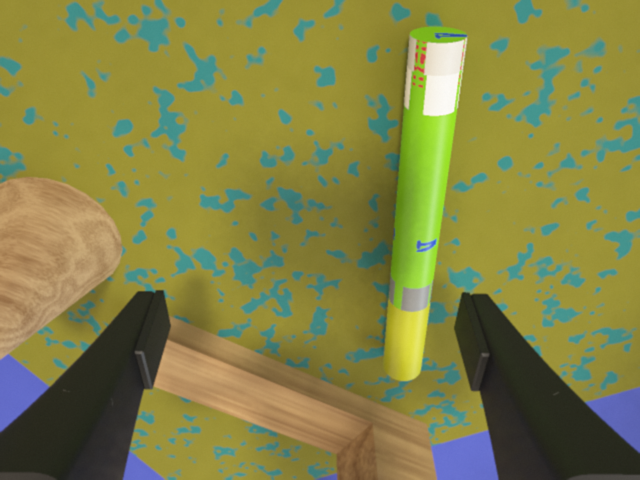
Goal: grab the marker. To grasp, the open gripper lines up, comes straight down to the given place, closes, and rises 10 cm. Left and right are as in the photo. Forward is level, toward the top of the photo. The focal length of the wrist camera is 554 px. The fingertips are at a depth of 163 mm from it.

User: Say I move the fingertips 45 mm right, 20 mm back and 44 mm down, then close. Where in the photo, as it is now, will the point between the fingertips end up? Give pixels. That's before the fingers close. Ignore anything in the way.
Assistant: (432, 266)

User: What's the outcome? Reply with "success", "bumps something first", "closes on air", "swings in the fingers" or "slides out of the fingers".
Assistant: success

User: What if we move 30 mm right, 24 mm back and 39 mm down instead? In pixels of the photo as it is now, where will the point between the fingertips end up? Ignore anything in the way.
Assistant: (395, 284)

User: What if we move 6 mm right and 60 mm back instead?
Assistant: (331, 430)

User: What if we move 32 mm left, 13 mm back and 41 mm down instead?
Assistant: (226, 256)

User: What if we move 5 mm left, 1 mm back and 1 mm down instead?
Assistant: (296, 308)
